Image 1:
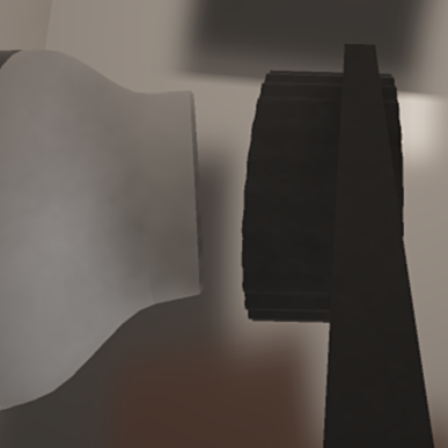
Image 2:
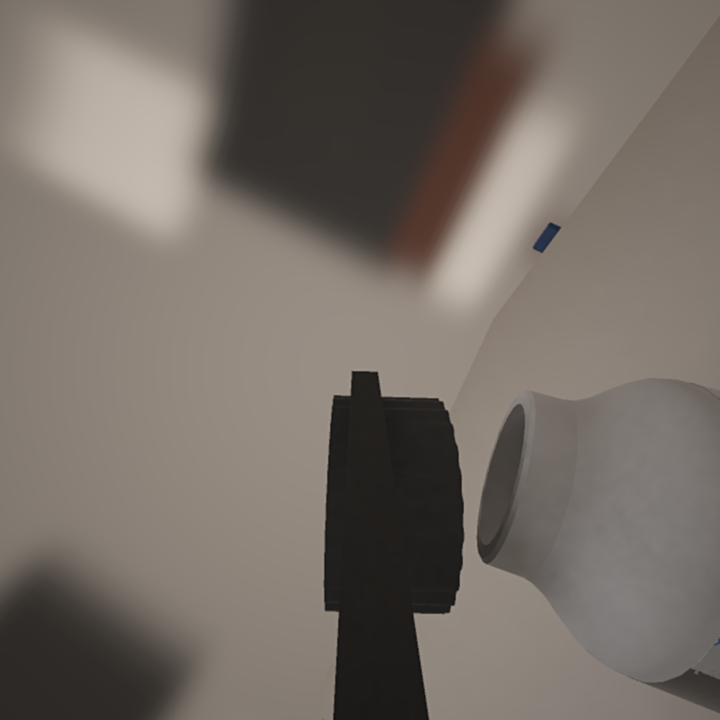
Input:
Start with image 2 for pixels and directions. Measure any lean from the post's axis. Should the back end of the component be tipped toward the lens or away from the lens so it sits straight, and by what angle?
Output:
Away from the lens, 10°
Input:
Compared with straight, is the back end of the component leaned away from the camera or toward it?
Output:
Toward the camera
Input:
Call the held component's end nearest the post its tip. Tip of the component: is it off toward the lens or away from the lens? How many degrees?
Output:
Away from the lens, 10°
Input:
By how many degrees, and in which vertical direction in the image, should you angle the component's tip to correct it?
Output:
16° down
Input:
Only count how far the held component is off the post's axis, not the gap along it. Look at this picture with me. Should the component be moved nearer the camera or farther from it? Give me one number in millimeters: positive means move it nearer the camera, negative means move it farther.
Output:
-3 mm
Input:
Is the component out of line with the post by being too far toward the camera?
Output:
Yes
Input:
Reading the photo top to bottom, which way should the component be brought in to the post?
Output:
Toward the top
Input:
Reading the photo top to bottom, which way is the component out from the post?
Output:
Toward the bottom
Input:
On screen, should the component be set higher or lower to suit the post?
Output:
higher
